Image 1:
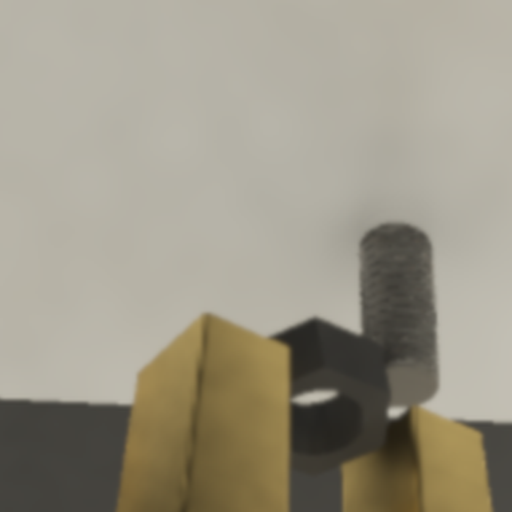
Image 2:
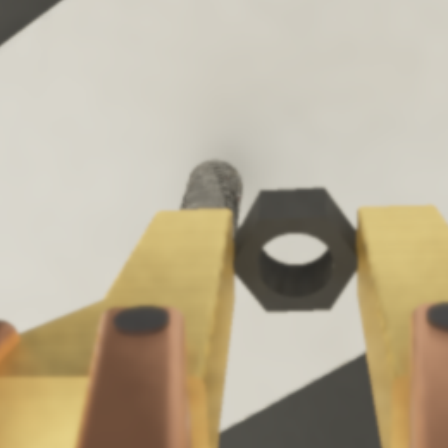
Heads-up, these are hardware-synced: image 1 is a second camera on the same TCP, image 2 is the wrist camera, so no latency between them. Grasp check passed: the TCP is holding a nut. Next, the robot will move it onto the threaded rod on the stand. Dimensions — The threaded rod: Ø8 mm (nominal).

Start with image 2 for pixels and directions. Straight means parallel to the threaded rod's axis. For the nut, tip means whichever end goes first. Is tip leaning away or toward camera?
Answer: toward
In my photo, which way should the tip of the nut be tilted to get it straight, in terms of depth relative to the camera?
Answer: Away from the camera
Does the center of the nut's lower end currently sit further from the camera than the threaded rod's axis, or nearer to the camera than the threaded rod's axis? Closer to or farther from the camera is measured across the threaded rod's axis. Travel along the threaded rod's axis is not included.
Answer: Nearer
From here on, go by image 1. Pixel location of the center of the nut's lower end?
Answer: (310, 371)
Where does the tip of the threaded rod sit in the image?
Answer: (402, 388)
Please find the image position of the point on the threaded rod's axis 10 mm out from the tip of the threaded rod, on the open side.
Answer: (406, 473)
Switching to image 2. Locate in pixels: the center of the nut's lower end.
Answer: (295, 233)
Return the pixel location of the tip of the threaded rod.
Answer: (205, 232)
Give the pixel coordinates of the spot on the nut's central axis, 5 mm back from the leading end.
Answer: (295, 257)
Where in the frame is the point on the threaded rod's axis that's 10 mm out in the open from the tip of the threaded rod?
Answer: (197, 265)
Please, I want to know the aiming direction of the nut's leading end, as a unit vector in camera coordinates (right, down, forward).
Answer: [0.08, -0.51, 0.85]
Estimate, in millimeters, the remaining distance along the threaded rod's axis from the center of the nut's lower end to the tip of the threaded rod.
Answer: 2.4 mm
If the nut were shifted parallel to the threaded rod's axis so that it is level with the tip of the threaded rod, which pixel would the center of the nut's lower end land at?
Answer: (295, 226)
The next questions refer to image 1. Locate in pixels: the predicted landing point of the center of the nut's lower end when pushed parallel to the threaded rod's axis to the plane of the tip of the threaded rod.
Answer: (309, 350)
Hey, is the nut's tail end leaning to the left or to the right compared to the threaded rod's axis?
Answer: Right
